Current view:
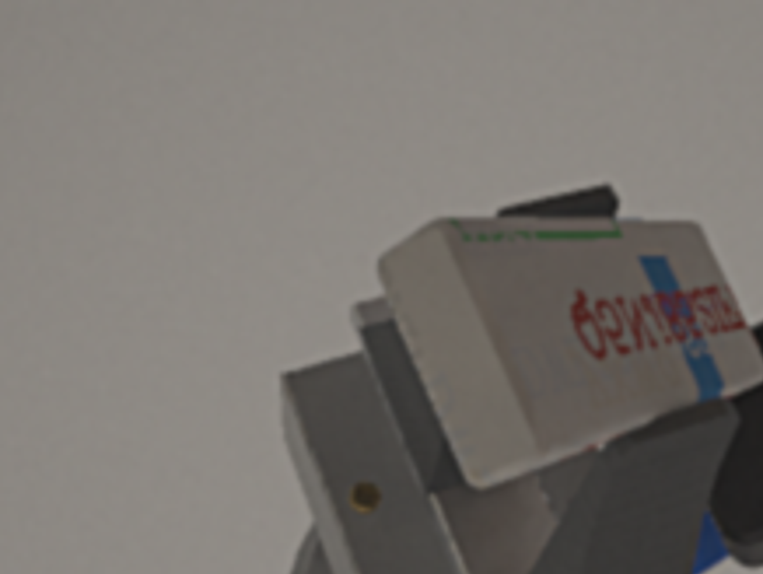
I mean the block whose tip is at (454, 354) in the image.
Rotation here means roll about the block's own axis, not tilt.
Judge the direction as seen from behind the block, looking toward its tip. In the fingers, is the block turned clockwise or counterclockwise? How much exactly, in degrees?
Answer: 9.9° counterclockwise
